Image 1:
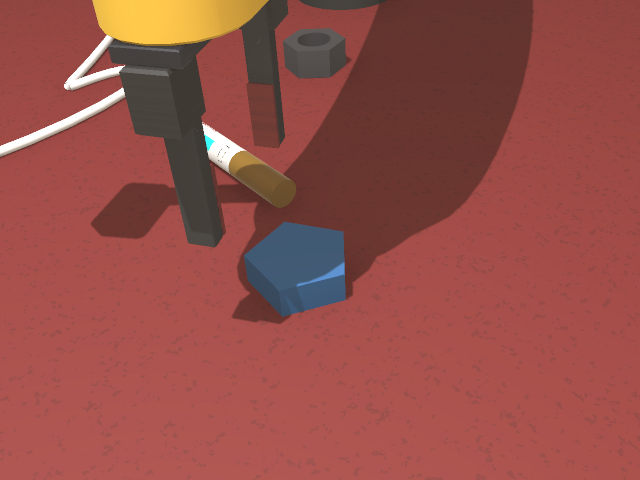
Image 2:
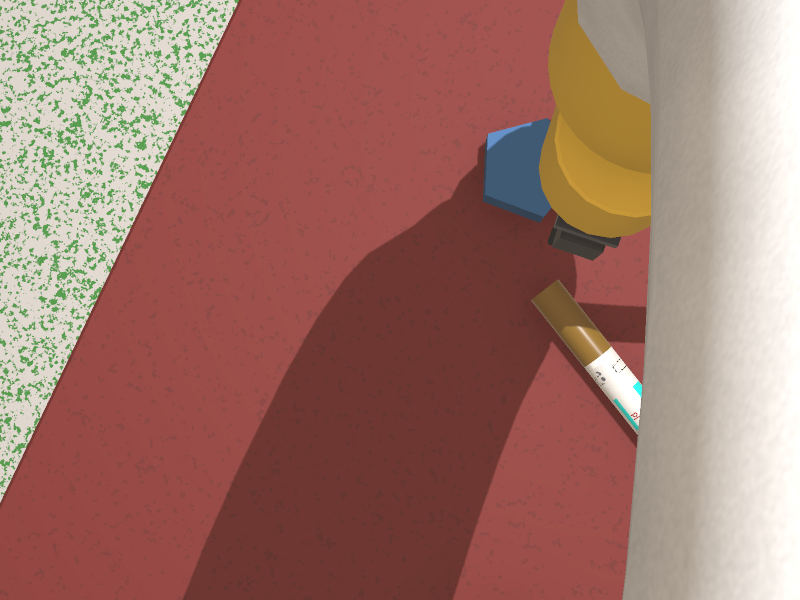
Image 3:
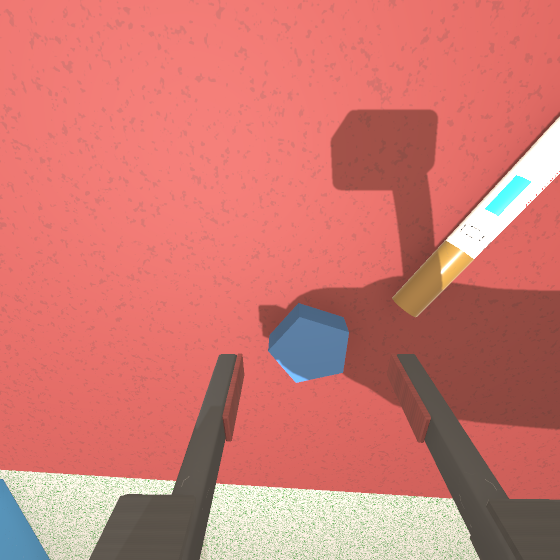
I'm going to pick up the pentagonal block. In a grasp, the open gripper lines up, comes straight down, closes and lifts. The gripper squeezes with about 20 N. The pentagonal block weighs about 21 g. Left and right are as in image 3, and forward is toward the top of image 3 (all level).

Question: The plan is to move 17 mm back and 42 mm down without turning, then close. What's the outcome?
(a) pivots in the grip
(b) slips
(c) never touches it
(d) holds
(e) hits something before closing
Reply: d

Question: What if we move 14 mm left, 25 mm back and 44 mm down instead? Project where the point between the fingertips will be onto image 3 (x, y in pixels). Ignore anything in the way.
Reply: [284, 345]

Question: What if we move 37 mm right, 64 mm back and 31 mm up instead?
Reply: [403, 534]

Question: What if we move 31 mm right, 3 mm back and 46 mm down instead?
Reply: [360, 313]
